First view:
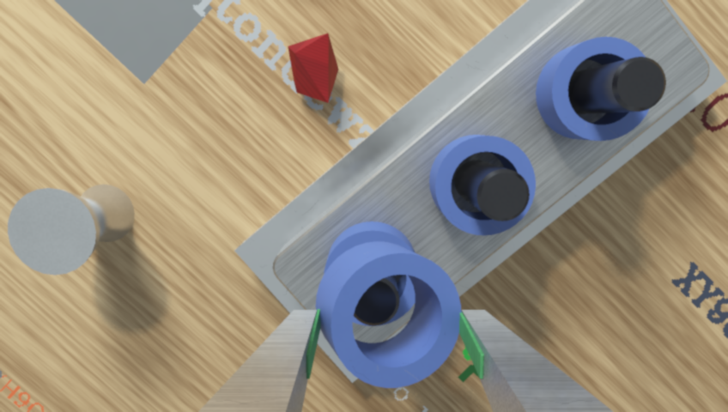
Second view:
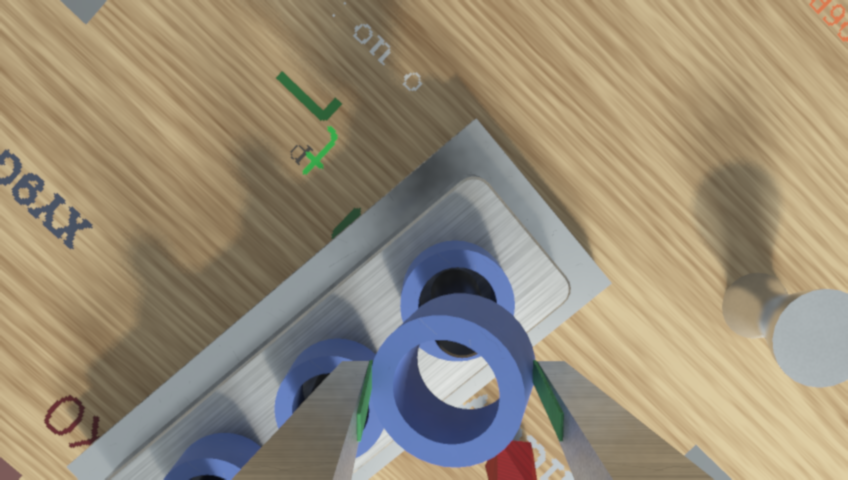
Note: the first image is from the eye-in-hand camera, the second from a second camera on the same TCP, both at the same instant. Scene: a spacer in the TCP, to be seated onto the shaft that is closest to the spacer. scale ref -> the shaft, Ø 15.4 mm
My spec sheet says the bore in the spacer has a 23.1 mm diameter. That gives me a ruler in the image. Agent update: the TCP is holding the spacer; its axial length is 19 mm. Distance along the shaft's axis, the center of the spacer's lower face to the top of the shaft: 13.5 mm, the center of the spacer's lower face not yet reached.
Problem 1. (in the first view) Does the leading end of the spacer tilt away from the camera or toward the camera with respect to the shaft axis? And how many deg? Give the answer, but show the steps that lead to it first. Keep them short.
Leading end at [375, 301]
10 mm back along its center line: [386, 311]
If it were straight, that would be at [376, 313]
The difference has a component of 0.8 px toward the camera
At about 3.75 px/mm, that's 0.8 / 3.75 = 0.2 mm
Its back end leans asin(0.2 / 10) = 1° that way, so its leading end points away from the camera
=> away, 1 degree
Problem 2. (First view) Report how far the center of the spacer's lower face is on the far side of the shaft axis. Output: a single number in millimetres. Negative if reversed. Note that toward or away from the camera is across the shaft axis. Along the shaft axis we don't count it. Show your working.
The first view: leading end at [375, 301], shaft at [373, 301]
The second view: leading end at [464, 362], shaft at [462, 330]
Let g be the gap along the axis, d the offset away from the first view's camera, and s the offset to the right in the first view
s ≈ 0.5 mm
In the first view it looks 0.0 mm out along the axis: 0.29 g + 0.96 d = 0.0
In the second view it looks 7.5 mm out along the axis: 0.27 g - 0.95 d - 0.14 s = 7.5
Solving: g = 13.6 mm, d = -4.1 mm
=> -4.1
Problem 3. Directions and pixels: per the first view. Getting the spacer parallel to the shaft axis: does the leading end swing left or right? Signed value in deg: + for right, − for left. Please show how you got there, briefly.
Leading end at [375, 301]
10 mm back along its center line: [386, 311]
If it were straight, that would be at [376, 313]
The difference has a component of 10.6 px right
At about 3.88 px/mm, that's 10.6 / 3.88 = 2.7 mm
Its back end leans asin(2.7 / 10) = 16° that way, so its leading end points left
=> 16
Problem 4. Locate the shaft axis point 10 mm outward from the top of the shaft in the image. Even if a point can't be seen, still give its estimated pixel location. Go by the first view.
[374, 312]
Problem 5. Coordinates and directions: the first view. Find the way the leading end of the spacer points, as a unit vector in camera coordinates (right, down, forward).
[-0.27, -0.09, 0.96]
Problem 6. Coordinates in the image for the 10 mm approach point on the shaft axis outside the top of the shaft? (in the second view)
[464, 341]
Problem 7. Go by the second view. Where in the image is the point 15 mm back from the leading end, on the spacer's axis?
[449, 385]
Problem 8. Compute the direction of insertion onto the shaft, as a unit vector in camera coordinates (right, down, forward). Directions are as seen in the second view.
[0.00, -0.14, 0.99]
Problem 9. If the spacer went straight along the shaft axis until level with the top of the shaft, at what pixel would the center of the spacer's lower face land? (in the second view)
[461, 346]
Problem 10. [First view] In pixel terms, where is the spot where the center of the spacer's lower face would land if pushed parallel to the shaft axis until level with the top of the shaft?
[374, 288]
